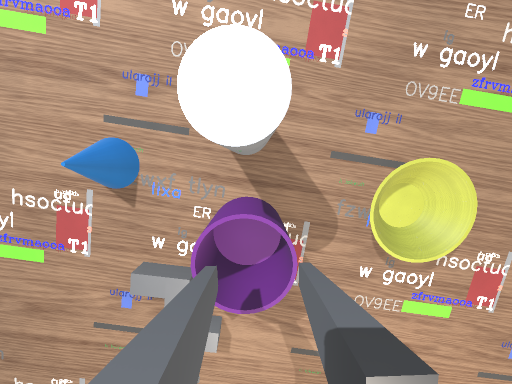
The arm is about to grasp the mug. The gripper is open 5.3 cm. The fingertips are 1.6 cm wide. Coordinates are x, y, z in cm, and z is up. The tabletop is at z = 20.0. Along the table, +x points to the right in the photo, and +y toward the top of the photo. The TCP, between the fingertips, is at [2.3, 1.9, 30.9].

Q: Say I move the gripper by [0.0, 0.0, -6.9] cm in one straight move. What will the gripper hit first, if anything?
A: The mug
